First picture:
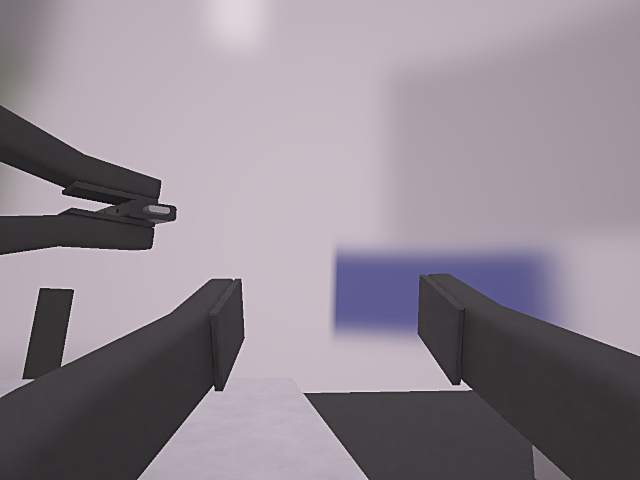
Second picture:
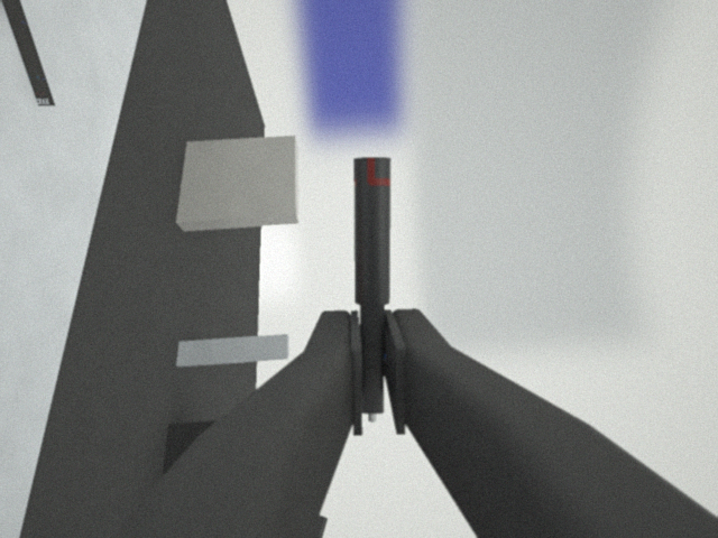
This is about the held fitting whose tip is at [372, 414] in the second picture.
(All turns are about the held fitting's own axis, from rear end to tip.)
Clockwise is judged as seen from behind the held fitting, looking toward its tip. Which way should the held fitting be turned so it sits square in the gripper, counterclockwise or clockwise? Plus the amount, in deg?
counterclockwise, 4.3 degrees
